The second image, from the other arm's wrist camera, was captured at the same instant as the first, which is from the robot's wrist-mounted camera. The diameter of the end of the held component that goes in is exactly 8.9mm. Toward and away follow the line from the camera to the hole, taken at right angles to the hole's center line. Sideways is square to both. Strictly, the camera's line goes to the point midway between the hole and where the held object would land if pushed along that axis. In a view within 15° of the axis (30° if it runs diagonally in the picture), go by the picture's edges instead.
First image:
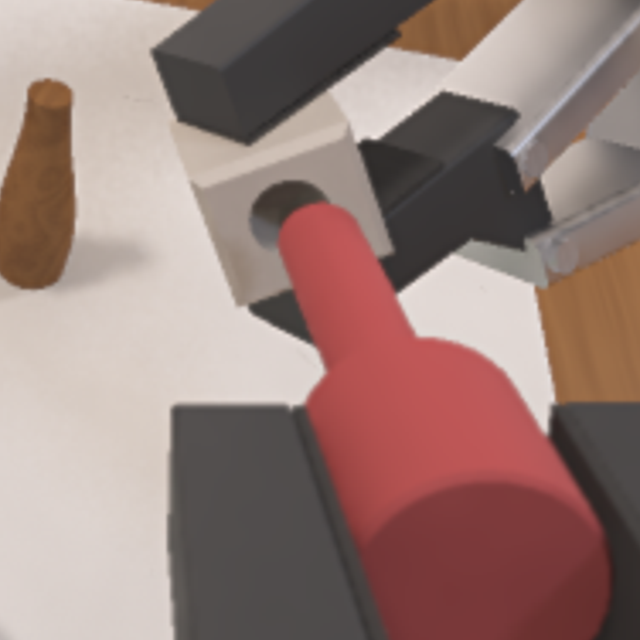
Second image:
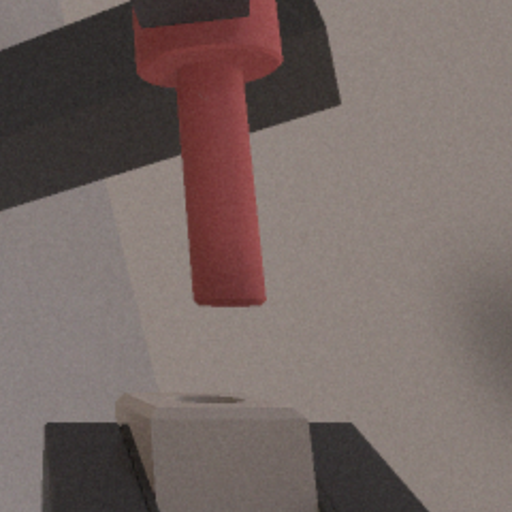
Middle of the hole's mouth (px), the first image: (290, 218)
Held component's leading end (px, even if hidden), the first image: (318, 238)

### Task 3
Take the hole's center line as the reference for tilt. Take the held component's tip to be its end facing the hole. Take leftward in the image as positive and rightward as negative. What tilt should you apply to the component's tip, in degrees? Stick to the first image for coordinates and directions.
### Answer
1.7°

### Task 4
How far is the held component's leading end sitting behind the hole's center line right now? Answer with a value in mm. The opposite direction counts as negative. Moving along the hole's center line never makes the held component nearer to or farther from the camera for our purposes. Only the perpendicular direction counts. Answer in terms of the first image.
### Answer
-3.5

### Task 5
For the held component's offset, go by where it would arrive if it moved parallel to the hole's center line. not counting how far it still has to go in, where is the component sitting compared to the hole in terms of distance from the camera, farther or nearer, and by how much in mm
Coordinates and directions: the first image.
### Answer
nearer, 3.5 mm
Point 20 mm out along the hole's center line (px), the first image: (340, 319)
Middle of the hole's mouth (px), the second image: (205, 399)
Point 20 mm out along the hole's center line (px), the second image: (192, 237)
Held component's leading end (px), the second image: (229, 305)
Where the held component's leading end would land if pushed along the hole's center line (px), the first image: (292, 186)
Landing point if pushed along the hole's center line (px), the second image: (238, 400)
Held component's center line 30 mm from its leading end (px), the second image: (209, 80)
